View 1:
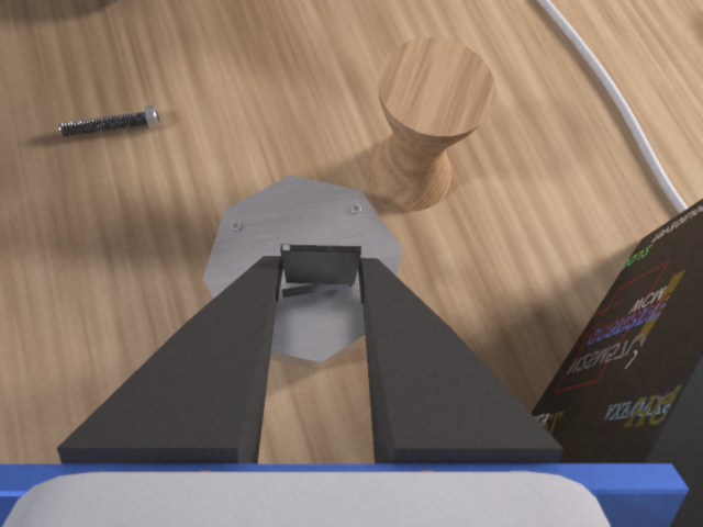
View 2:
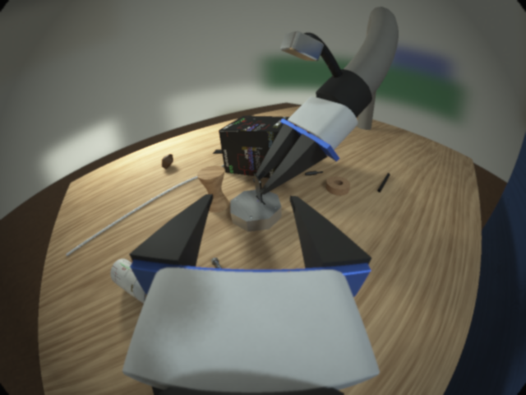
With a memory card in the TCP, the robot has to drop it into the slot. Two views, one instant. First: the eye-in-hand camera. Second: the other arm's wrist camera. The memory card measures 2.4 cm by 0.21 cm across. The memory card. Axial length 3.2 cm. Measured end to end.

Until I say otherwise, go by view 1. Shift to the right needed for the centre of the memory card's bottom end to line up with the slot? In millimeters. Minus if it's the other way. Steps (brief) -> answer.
Leading end at [320, 281], slot at [317, 287]
Gap along the axis ≈ 3.1 mm
Pushed straight in, it lands at [320, 283]
Its miss has a component of 3.2 px to the right
Scale that way ≈ 2.8 px/mm
Offset = 3.2 / 2.8 = 1.1 mm
=> -1.1

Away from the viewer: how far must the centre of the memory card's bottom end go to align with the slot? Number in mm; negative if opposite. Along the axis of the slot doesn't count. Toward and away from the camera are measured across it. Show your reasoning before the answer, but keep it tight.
View 1: leading end at [320, 281], slot at [317, 287]
View 2: leading end at [259, 197], slot at [260, 199]
Let g be the gap along the axis, d the offset away from view 1's camera, and s the offset to the right in view 1
s ≈ 1.1 mm
In view 1 it looks 2.3 mm out along the axis: 0.29 g + 0.96 d - 0.01 s = 2.3
In view 2 it looks 2.9 mm out along the axis: 0.8 g - 0.17 d + 0.57 s = 2.9
Solving: g = 3.2 mm, d = 1.5 mm
=> -1.5

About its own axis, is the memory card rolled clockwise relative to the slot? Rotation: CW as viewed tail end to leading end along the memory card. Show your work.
Across its leading end, its midline runs from [286, 280] to [354, 281]
Matched to the slot, that would run from [286, 286] to [353, 275]
So it's rolled about 11° clockwise
=> yes

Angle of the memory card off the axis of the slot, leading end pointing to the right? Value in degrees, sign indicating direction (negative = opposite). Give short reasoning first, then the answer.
Leading end at [320, 281]
30 mm back along its center line: [321, 250]
If it were straight, that would be at [321, 250]
The difference has a component of 0.0 px to the right
At about 3.34 px/mm, that's 0.0 / 3.34 = 0.0 mm
Its tail end leans asin(0.0 / 30) = 0° that way
=> 0

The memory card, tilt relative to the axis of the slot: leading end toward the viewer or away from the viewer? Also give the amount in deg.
0°
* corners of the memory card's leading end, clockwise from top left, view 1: [286, 277], [354, 279], [354, 284], [286, 283]
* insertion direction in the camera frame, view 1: [-0.06, 0.34, 0.94]
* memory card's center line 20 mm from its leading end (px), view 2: [258, 185]
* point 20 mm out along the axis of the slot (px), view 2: [259, 187]
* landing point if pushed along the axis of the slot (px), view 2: [259, 199]

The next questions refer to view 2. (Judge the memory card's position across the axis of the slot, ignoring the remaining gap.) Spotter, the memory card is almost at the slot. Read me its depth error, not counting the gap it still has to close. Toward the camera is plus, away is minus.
-0.7 mm

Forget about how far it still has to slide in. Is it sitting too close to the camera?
No
